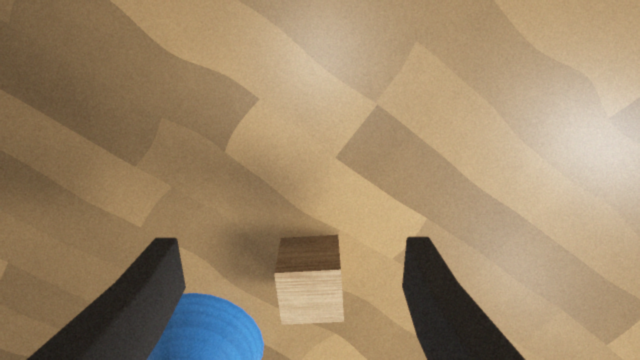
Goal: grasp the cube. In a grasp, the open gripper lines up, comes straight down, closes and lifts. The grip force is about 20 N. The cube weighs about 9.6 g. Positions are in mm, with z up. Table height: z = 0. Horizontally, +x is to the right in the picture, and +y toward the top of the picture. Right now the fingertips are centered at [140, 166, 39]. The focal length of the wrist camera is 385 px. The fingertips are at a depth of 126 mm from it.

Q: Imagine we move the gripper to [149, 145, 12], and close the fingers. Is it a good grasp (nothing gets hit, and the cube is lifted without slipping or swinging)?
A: Yes.

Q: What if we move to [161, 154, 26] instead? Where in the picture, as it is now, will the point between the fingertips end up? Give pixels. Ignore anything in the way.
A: [353, 268]

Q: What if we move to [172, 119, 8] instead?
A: [372, 308]

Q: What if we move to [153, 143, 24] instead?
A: [330, 288]

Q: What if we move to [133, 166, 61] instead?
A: [263, 309]

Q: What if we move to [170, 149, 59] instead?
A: [390, 348]

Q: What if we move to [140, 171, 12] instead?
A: [297, 209]
